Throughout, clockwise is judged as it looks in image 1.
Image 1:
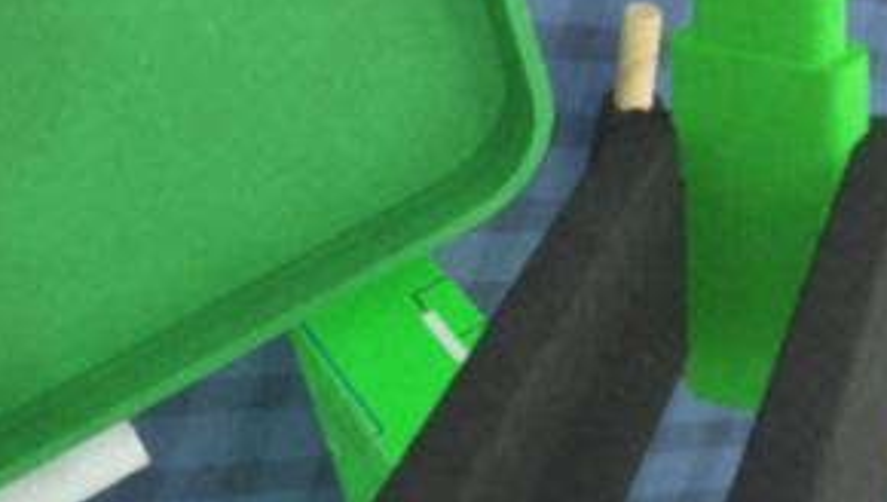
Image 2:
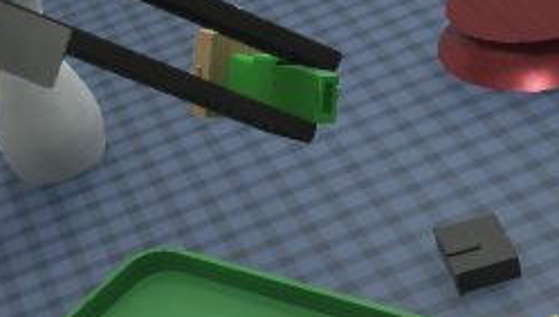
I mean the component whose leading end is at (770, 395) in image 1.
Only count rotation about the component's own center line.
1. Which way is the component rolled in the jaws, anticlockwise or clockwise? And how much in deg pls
clockwise, 18.3 degrees

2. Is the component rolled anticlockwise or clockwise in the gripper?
clockwise
